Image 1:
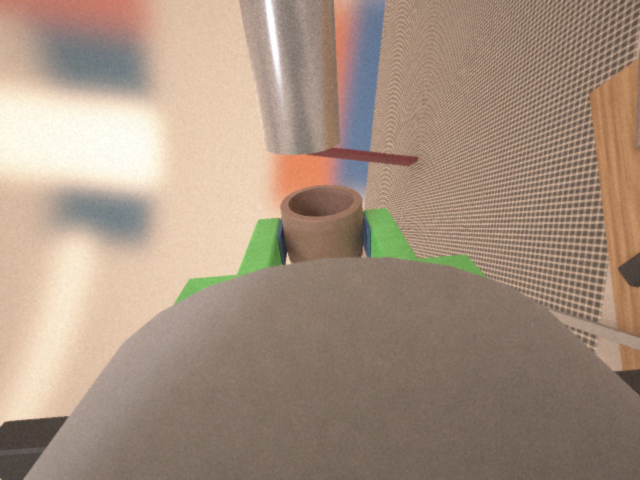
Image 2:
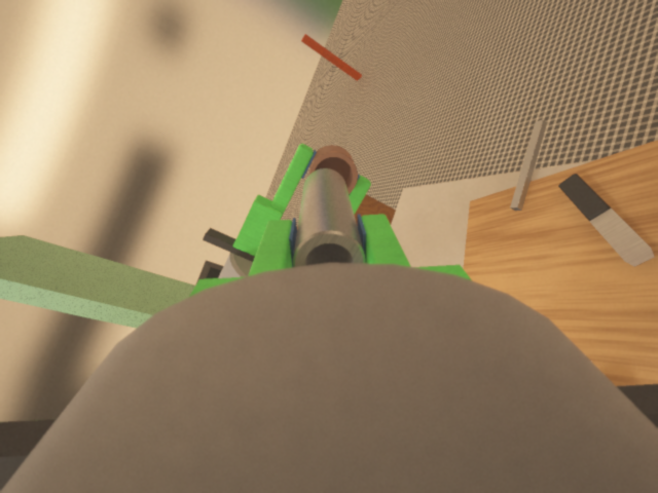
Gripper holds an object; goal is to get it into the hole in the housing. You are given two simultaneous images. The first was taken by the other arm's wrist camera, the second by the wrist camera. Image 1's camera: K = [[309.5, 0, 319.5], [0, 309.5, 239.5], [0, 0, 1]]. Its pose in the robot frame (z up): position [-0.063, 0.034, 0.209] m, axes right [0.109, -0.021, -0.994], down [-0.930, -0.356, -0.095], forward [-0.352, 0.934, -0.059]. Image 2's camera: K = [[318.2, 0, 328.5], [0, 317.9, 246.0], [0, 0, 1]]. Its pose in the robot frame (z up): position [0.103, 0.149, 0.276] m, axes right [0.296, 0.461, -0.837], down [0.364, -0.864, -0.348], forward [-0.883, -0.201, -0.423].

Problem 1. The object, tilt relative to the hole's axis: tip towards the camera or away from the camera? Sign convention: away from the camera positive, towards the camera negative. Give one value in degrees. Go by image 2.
0
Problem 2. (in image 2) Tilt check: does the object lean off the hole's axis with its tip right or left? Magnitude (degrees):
0°
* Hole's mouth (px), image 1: (320, 200)
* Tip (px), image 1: (302, 142)
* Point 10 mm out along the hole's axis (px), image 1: (318, 175)
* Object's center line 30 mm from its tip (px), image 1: (290, 32)
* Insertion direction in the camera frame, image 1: [0.08, 0.84, 0.54]
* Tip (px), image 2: (325, 190)
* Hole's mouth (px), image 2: (333, 176)
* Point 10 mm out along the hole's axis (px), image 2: (333, 181)
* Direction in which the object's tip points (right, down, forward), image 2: [-0.03, -0.46, 0.89]
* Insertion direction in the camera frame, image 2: [-0.03, -0.46, 0.89]
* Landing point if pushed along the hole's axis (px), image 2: (324, 179)
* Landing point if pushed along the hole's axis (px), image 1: (309, 206)
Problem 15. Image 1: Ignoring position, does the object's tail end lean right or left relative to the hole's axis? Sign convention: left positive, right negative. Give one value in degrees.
0
